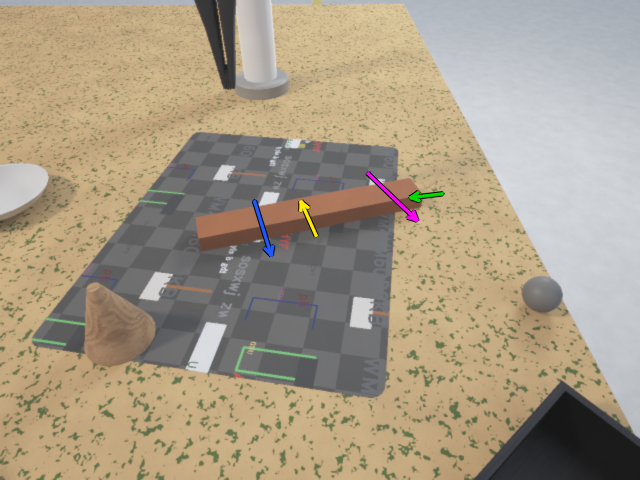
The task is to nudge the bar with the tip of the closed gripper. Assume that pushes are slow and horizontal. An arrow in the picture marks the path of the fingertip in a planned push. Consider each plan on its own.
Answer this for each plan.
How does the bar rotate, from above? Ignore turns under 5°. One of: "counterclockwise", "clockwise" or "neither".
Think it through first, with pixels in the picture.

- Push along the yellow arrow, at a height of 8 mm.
Center of mass: (313, 212)
Path: (316, 235) to (301, 201)
Looking along the push, its line passes 7 mm left of the center of mass.
Pushing on the left turns it clockwise.
Answer: clockwise

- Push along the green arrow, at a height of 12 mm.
Center of mass: (313, 212)
Path: (442, 193) to (410, 197)
The line of the push goes through the center of mass.
That leaves almost no lever to turn it.
Answer: neither
